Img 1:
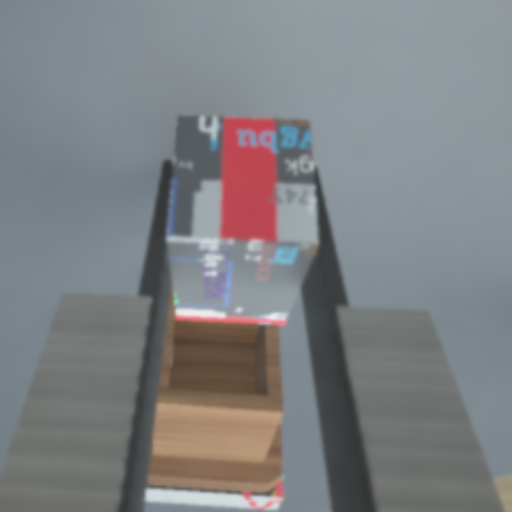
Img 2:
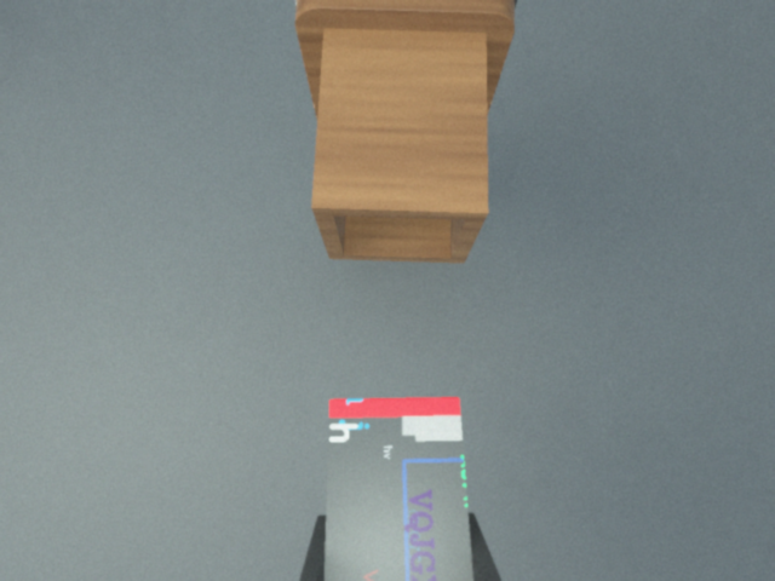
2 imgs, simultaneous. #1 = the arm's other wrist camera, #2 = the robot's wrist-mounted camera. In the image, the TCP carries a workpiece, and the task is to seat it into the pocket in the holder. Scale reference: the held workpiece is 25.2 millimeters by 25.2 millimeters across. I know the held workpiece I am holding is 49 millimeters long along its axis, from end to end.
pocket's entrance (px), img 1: (219, 344)
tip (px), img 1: (231, 270)
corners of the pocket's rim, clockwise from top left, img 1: (176, 299), (264, 305), (268, 395), (169, 388)
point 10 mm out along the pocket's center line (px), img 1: (222, 328)
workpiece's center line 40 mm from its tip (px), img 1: (240, 198)
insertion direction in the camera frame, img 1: [-0.06, 0.73, 0.68]
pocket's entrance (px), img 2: (398, 239)
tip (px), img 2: (393, 413)
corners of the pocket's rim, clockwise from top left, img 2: (333, 215), (465, 219), (450, 258), (343, 255)
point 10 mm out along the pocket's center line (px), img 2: (396, 281)
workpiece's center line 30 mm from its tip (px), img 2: (397, 569)
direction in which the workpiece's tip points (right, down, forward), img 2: [-0.02, -0.89, 0.45]
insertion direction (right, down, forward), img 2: [0.03, -0.97, 0.24]
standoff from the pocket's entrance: 39.6 mm
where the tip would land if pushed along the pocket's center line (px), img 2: (398, 239)
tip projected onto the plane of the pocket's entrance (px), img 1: (219, 344)

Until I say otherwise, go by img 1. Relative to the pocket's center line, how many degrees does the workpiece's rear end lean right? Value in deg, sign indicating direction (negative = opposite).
-1

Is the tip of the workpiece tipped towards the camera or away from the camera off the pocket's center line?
away

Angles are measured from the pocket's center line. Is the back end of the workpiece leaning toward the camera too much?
Yes

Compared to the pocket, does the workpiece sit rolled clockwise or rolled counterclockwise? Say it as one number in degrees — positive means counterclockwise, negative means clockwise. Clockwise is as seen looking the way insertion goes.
0

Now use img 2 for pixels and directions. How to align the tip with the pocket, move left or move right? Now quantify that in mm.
left, 0.2 mm
